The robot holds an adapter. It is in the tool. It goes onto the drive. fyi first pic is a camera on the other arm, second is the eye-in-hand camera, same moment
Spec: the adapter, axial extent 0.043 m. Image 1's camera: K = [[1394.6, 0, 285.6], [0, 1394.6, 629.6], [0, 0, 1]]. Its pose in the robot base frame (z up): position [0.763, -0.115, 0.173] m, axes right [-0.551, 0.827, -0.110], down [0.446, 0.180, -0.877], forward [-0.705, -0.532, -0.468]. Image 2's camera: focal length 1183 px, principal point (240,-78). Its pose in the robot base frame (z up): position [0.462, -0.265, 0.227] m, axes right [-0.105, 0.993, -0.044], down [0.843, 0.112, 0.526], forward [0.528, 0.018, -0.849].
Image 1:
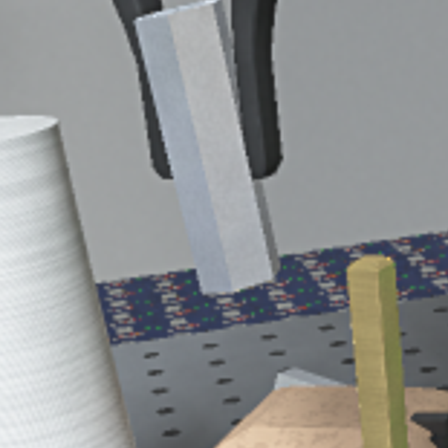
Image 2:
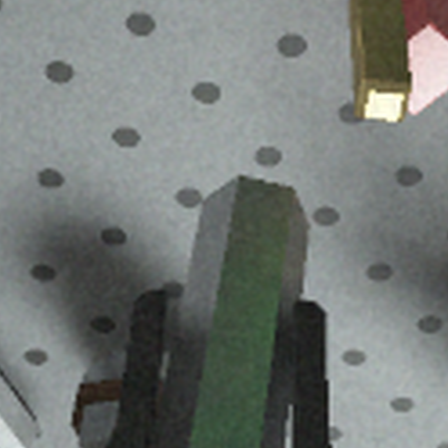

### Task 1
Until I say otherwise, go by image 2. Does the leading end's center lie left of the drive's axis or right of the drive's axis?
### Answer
left
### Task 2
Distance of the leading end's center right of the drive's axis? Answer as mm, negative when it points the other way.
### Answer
-16.3
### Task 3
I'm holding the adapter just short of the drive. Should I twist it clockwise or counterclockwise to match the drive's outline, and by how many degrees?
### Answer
Counterclockwise, 6 degrees.
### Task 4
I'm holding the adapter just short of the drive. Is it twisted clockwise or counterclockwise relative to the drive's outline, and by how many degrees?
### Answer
Clockwise, 6 degrees.
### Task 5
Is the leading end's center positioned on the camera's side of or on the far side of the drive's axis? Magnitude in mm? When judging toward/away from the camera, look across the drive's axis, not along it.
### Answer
17.1 mm to the far side
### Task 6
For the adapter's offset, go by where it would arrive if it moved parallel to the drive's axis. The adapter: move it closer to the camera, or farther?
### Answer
Closer
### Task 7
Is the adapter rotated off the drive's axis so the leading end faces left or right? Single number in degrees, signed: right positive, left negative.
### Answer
+5
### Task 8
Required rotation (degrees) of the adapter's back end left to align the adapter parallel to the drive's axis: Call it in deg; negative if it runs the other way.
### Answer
-5
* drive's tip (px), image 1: (370,259)
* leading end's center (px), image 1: (241,281)
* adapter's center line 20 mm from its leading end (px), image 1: (213,159)
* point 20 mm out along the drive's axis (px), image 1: (360,138)
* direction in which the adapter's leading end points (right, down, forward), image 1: [0.21, 0.86, 0.46]
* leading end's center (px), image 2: (256,210)
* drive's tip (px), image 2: (383,106)
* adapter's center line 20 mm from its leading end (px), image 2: (235,340)
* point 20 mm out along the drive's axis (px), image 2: (394,226)
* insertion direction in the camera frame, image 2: [0.04, -0.53, 0.85]
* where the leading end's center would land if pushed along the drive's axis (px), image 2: (257,206)
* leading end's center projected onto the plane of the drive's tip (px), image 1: (242,286)
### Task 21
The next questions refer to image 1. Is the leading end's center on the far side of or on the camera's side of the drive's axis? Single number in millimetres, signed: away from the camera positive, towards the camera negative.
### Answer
-8.4
